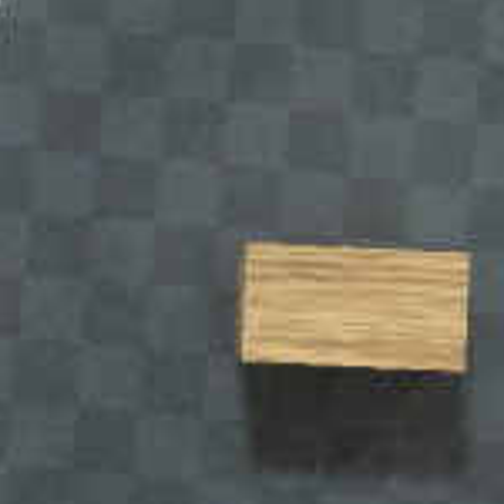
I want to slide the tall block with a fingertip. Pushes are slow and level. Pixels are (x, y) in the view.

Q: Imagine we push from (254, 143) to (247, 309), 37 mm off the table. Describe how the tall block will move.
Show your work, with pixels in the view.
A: In the view, it goes mostly down.
The center of mass is at (346, 304).
The push's line passes left of the center of mass.
Pushing down, left of the center of mass, turns it counterclockwise.
Answer: It slides, and turns counterclockwise by about 45° (seen from above).
